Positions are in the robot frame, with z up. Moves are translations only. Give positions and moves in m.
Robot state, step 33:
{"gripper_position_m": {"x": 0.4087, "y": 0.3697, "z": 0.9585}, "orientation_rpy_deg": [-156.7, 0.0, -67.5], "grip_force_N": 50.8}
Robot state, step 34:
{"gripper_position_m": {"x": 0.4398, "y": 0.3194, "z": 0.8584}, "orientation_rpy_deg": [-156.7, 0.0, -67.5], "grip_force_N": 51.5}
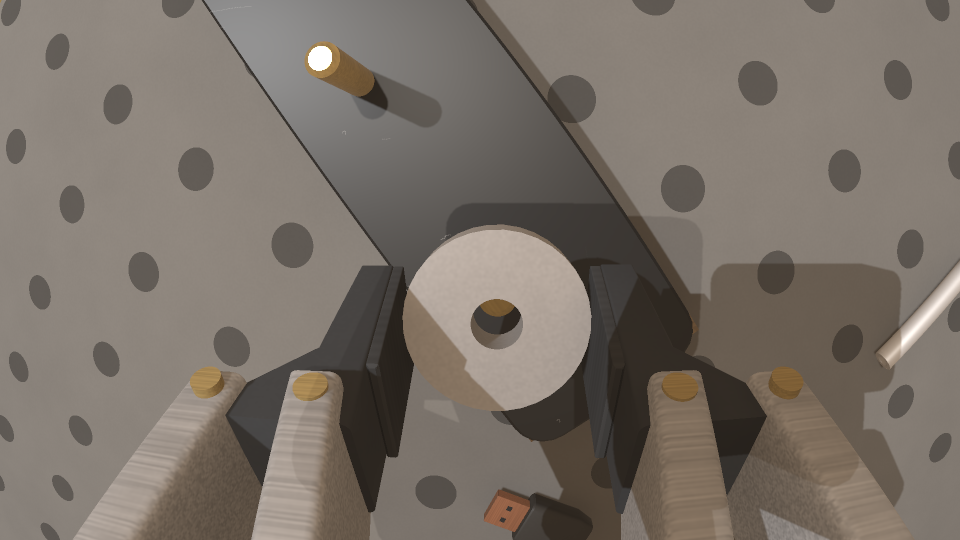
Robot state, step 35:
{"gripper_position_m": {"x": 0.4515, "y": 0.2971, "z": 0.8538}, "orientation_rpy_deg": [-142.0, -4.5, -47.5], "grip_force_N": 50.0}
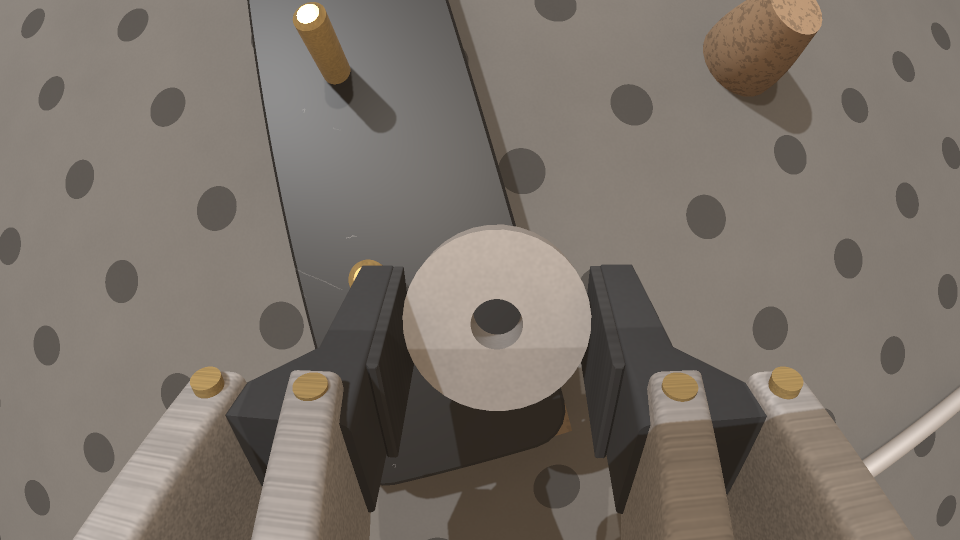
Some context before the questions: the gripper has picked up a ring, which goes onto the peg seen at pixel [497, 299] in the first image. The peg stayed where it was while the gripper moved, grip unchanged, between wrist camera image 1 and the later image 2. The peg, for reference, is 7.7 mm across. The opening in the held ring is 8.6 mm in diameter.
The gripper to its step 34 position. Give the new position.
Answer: {"x": 0.4398, "y": 0.3194, "z": 0.8584}
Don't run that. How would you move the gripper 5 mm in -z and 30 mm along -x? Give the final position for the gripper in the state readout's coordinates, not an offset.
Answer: {"x": 0.4215, "y": 0.2971, "z": 0.8488}
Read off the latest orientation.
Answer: [-142.0, -4.5, -47.5]
